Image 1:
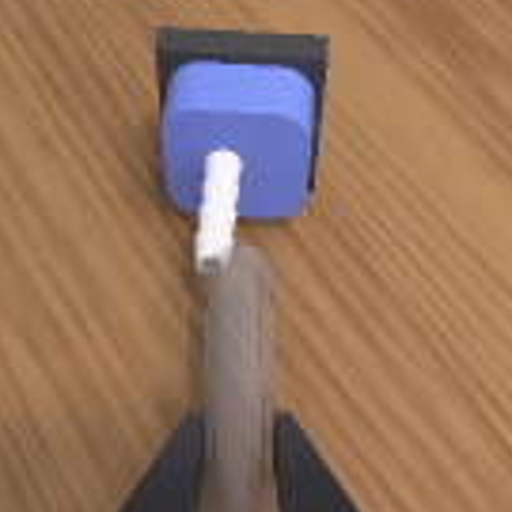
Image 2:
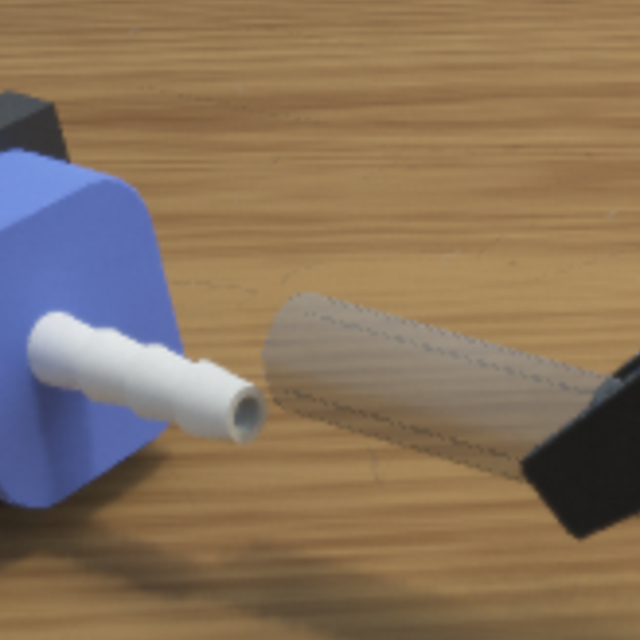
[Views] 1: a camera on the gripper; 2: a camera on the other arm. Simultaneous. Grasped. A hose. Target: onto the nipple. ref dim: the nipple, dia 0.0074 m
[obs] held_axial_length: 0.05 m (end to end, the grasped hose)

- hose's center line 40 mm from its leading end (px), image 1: (238, 470)
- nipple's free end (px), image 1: (211, 266)
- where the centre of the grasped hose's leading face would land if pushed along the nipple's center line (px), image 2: (273, 344)
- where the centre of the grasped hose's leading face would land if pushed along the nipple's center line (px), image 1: (240, 251)
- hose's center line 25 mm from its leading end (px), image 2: (517, 416)
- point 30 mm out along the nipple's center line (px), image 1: (193, 406)
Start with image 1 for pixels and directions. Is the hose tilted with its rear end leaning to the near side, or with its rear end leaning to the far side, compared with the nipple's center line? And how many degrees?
far side, 1.2°
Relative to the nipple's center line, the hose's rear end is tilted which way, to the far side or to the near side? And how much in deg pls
far side, 1.2°
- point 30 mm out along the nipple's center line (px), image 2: (493, 499)
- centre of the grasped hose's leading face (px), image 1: (238, 264)
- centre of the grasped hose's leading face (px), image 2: (297, 352)
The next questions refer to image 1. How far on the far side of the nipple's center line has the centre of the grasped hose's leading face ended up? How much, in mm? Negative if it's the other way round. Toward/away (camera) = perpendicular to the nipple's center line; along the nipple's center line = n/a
-5.5
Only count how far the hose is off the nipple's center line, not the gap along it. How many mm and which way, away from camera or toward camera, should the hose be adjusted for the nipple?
5.5 mm away from the camera.
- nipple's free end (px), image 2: (247, 415)
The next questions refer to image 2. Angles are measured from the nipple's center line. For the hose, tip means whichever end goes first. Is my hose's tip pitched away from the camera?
No.
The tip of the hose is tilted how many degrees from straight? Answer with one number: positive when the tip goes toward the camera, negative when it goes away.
+4.7°
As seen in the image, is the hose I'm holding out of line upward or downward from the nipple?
upward
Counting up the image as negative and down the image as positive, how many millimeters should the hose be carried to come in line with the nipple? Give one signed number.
+7.3 mm
